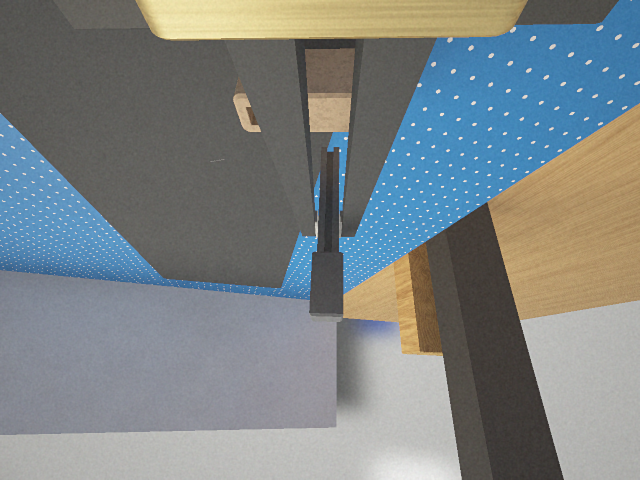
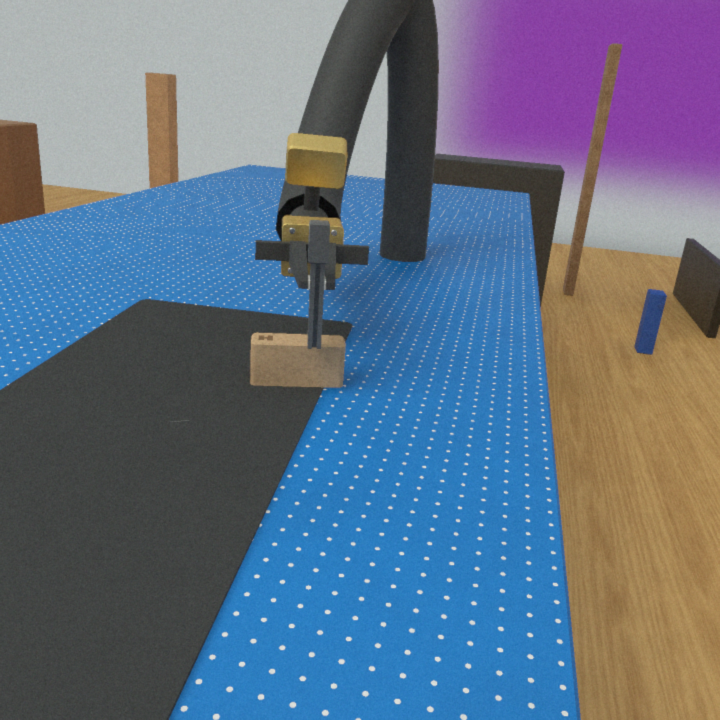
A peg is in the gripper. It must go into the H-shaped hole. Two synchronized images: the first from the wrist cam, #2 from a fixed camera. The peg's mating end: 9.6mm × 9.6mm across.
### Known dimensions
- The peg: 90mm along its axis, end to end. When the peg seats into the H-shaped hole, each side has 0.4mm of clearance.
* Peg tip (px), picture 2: [314, 346]
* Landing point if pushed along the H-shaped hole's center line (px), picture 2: [313, 349]
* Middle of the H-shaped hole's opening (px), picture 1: [259, 116]
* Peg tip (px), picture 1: [330, 152]
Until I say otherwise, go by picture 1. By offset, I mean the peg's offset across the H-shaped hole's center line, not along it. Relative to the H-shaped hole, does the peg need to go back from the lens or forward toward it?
Forward toward the lens, 16 mm.
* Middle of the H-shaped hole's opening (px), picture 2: [265, 337]
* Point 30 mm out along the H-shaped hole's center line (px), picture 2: [266, 299]
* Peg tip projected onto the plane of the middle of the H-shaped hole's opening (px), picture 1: [330, 149]
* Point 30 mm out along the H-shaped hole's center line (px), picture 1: [251, 164]
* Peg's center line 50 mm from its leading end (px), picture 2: [317, 279]
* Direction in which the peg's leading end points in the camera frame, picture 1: [0.03, -0.90, 0.44]
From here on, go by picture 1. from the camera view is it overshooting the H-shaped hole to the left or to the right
to the right
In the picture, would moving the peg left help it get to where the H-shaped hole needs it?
Yes
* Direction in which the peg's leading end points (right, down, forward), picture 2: [-0.07, 0.93, 0.35]
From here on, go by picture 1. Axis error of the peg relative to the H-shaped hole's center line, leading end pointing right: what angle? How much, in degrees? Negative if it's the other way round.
0
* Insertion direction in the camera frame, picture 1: [0.03, -0.90, 0.43]
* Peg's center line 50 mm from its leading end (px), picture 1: [328, 232]
